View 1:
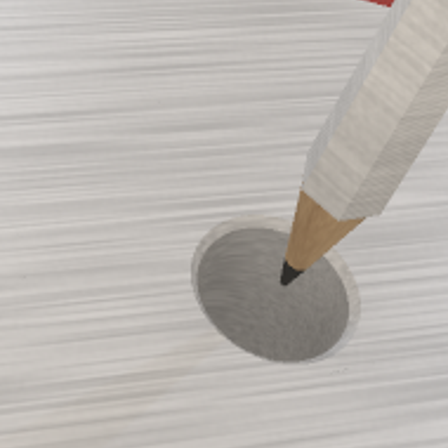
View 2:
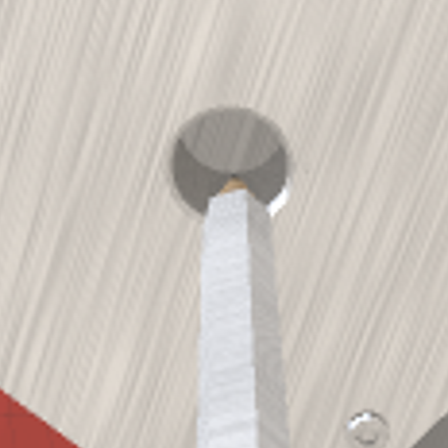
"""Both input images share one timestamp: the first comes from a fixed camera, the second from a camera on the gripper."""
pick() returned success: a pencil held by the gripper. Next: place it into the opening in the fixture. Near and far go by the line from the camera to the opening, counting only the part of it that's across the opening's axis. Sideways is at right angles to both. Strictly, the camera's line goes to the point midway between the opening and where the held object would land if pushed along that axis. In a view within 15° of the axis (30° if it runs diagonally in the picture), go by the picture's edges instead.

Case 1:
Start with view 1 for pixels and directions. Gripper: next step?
It's lined up and straight, so guide it straight in.
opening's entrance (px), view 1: (276, 287)
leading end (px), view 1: (284, 282)
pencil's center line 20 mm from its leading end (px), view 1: (352, 169)
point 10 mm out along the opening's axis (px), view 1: (307, 232)
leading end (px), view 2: (235, 178)
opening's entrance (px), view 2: (229, 169)
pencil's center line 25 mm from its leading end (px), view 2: (236, 240)
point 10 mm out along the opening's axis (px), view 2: (228, 191)
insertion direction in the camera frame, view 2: [0.01, -0.39, 0.92]
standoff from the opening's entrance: 3 mm
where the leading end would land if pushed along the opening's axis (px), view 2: (235, 173)
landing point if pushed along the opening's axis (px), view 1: (276, 295)
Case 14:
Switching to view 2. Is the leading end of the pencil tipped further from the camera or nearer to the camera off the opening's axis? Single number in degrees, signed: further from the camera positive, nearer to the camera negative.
0
